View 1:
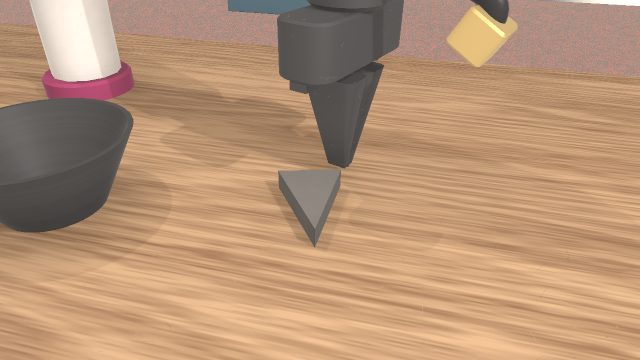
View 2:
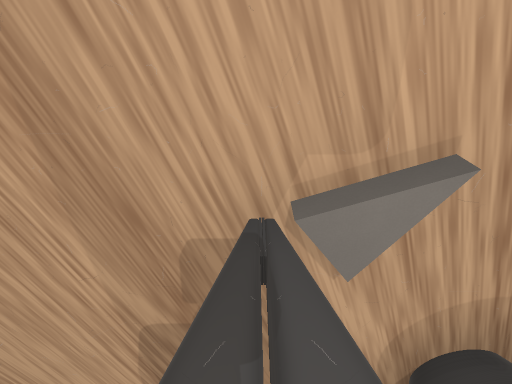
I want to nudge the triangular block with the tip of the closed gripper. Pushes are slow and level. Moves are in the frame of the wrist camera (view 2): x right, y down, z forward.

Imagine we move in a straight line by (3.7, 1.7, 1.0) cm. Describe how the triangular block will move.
It slides, and turns counterclockwise by about 15° (seen from above).

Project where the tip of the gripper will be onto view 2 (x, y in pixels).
(337, 263)

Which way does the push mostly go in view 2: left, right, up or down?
right

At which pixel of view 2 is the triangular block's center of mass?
(363, 218)

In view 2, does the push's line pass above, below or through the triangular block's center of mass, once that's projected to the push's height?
Below it
